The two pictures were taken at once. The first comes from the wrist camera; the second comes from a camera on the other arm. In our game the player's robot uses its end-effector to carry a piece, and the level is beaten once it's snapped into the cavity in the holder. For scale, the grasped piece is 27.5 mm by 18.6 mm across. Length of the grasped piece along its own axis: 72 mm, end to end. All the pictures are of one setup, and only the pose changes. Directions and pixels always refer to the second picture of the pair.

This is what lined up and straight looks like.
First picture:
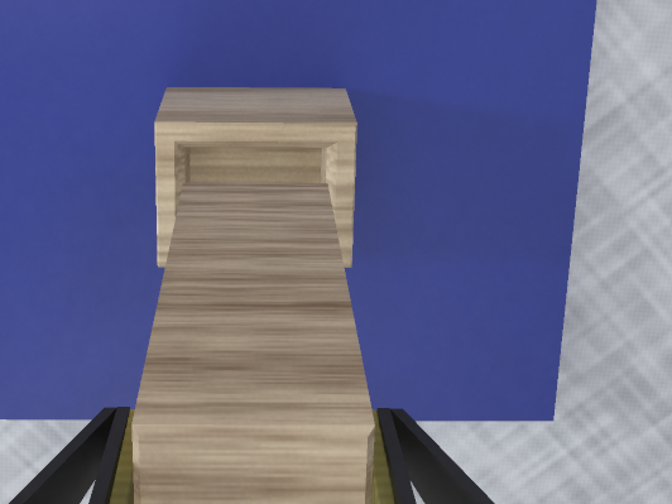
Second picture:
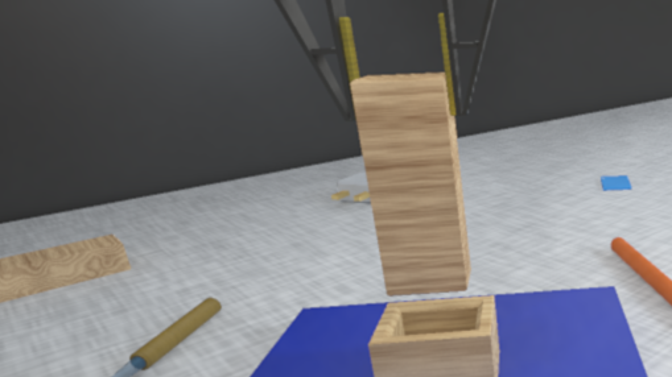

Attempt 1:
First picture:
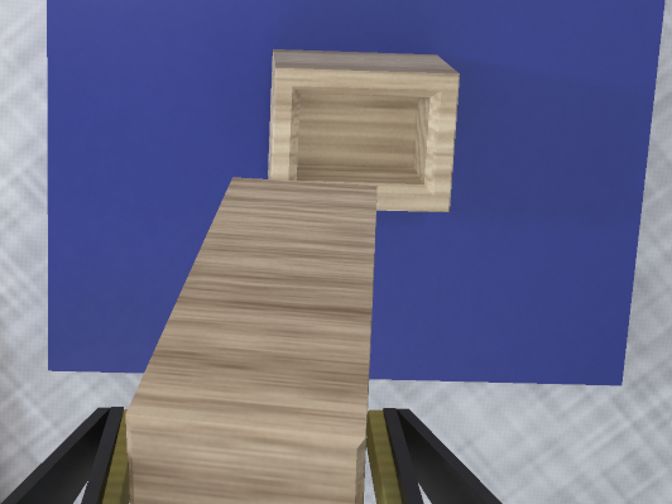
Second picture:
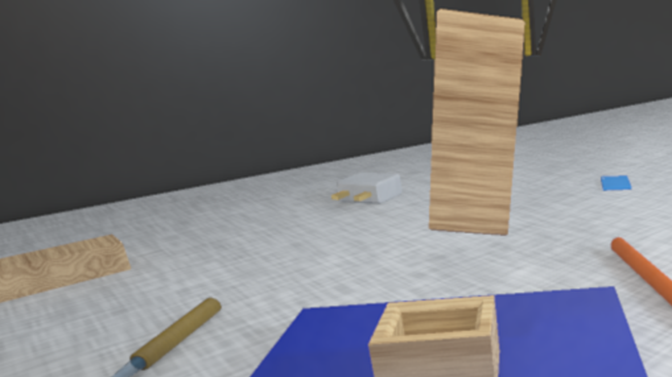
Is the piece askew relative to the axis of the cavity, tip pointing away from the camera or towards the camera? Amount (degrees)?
4.0° towards

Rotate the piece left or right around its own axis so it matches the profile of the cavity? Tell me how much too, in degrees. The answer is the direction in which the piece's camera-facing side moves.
1.6° left

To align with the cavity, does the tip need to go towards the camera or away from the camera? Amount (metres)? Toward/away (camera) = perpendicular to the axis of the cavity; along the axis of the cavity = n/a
0.0060 m towards
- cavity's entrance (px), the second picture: (435,317)

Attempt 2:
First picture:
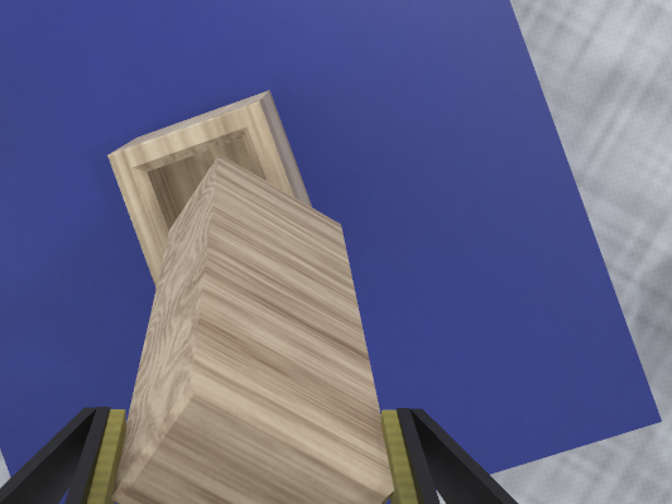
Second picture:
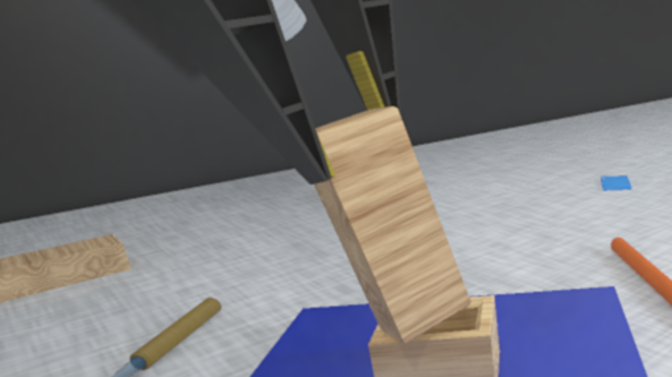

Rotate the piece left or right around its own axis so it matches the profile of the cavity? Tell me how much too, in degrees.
37.5° left

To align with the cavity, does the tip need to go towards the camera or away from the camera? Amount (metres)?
0.0073 m away
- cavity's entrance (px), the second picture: (435,317)

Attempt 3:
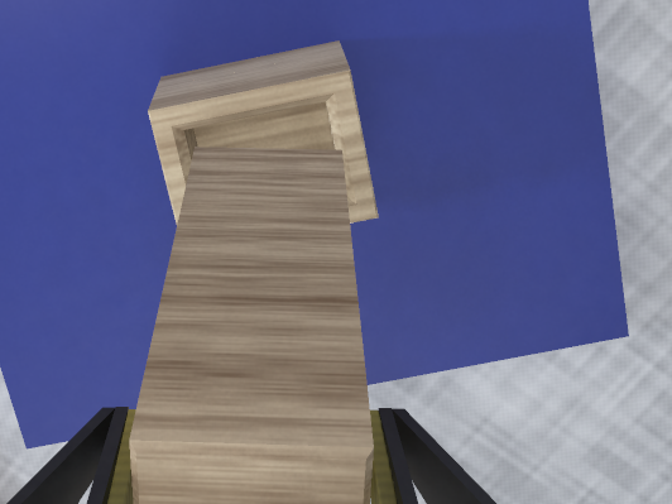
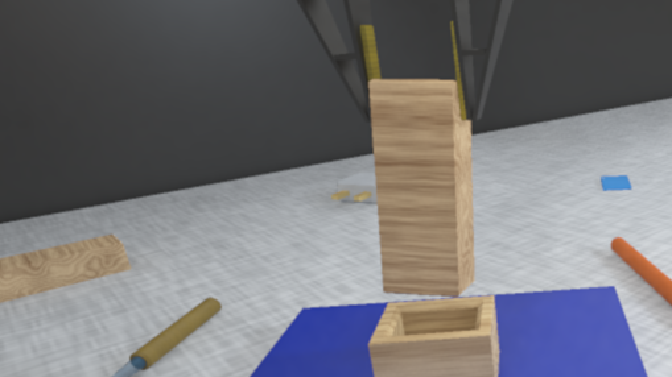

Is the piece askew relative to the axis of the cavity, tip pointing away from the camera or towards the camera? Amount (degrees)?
6.1° towards

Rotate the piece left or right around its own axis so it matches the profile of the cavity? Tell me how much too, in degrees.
12.4° right

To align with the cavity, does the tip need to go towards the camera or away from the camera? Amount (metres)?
0.0002 m towards
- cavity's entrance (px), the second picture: (435,317)

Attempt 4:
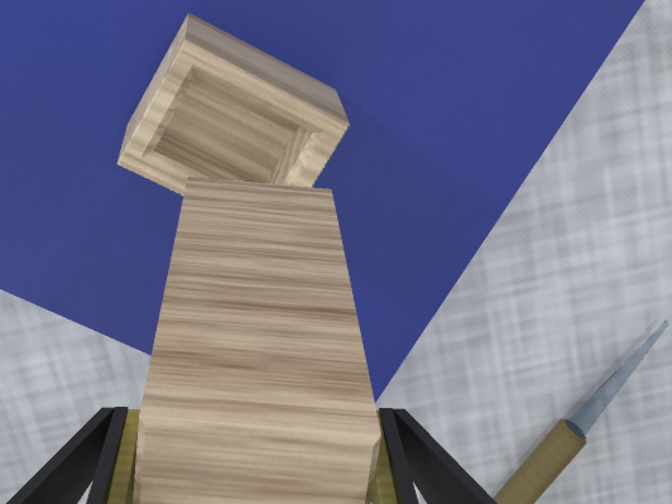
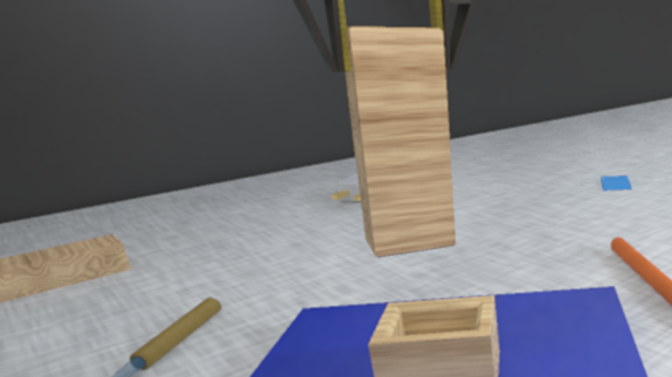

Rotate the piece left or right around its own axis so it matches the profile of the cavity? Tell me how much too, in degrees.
23.4° left

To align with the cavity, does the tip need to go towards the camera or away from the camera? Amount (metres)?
0.0043 m towards
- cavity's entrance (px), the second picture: (435,317)

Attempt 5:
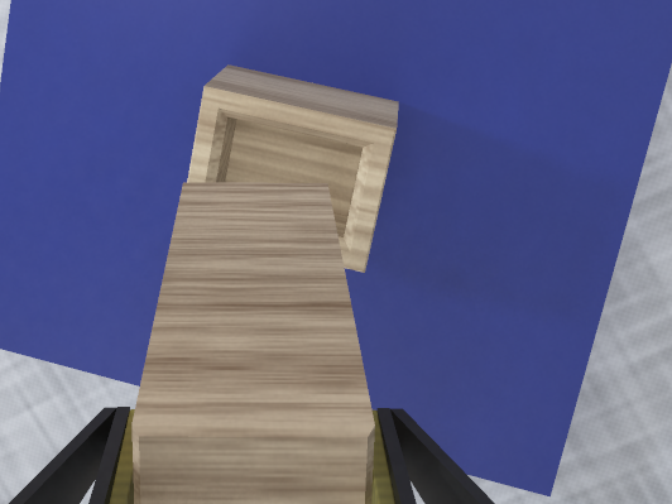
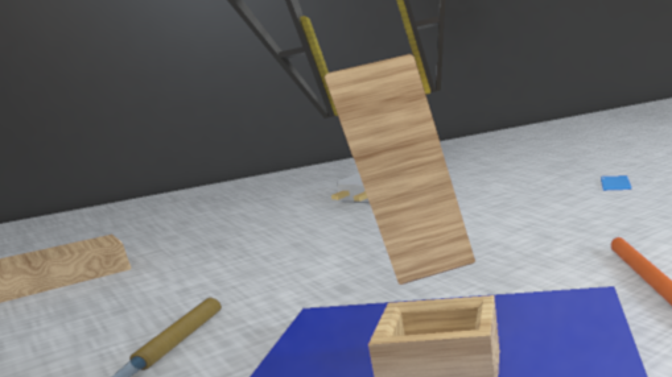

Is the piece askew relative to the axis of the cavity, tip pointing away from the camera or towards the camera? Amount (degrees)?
4.6° towards

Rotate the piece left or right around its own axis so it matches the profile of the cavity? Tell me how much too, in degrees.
9.6° left

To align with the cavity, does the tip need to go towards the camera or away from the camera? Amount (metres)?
0.0035 m towards
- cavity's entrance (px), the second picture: (435,317)
